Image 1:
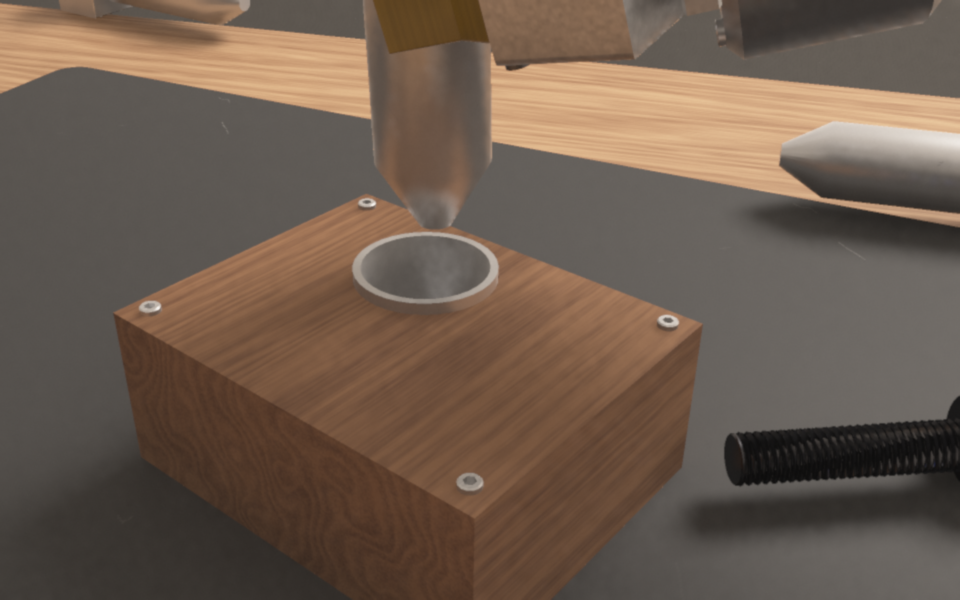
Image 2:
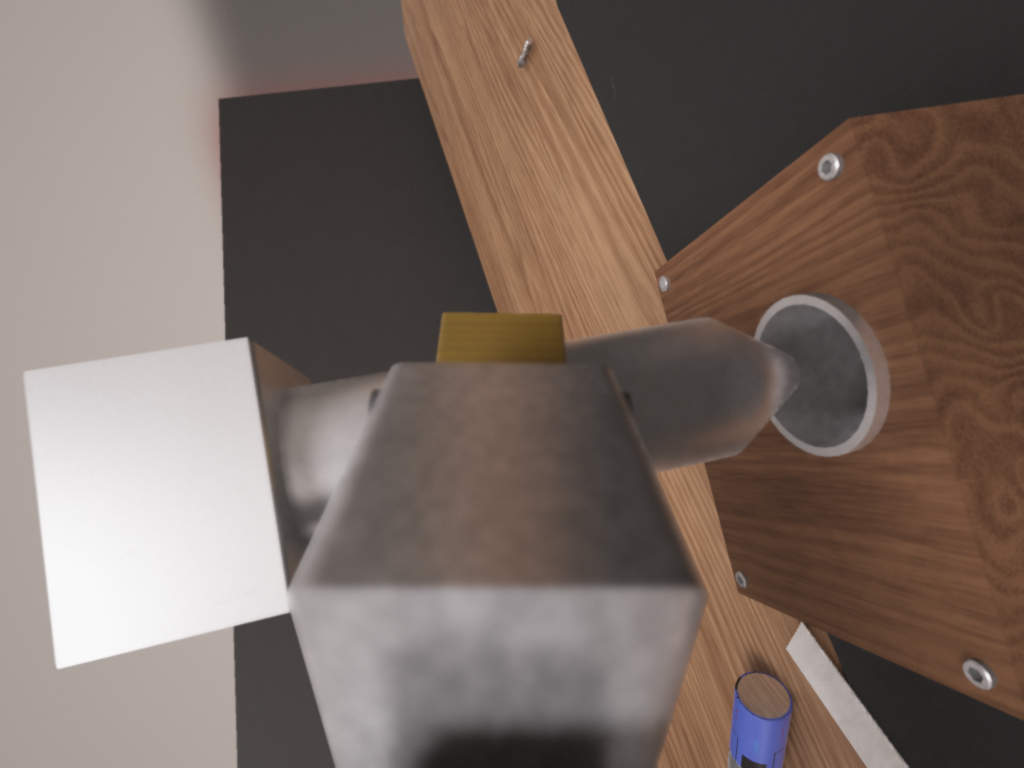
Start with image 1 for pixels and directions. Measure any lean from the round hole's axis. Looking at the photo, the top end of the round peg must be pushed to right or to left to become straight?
right
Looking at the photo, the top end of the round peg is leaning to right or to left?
left
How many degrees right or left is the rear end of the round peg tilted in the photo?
2° left.
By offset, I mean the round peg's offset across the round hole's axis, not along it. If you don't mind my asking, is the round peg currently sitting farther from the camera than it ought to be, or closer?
farther
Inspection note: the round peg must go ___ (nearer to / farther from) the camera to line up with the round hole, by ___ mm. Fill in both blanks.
Nearer to, 5.3 mm
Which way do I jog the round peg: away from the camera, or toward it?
toward
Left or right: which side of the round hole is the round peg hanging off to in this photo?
right
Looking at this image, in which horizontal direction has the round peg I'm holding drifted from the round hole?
To the right.
